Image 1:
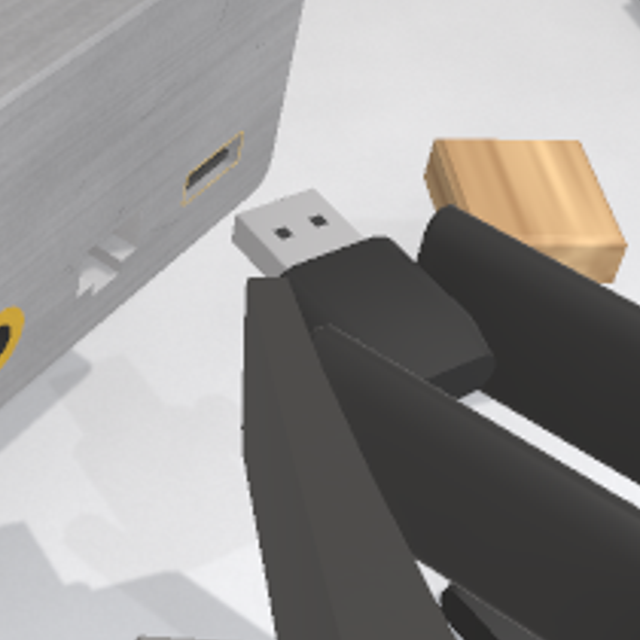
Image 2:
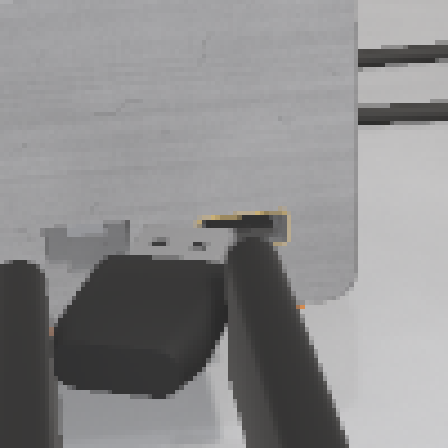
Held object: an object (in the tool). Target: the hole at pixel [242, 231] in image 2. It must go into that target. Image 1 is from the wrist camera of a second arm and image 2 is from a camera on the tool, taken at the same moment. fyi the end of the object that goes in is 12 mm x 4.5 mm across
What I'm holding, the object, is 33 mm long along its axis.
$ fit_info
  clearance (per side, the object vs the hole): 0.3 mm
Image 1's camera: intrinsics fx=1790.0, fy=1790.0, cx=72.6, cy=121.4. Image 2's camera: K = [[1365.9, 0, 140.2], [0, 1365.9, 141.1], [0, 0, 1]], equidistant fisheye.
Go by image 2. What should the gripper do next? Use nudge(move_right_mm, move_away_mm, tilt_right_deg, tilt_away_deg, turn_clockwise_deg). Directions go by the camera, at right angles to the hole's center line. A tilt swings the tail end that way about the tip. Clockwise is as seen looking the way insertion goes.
nudge(7.1, 8.4, 20, 7, 0)
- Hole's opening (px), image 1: (213, 168)
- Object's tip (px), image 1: (271, 213)
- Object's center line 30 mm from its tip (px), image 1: (423, 369)
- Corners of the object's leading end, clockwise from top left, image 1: (234, 213), (313, 186), (308, 213), (230, 240)
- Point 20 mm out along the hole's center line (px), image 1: (338, 239)
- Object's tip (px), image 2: (191, 241)
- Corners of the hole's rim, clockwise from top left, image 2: (198, 220), (285, 211), (286, 242), (200, 251)
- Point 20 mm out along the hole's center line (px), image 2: (265, 299)
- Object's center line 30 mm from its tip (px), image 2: (124, 354)
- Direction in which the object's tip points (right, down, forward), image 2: [0.29, -0.36, 0.89]
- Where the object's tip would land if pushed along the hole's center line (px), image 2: (179, 195)
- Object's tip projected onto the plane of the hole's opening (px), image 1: (180, 160)
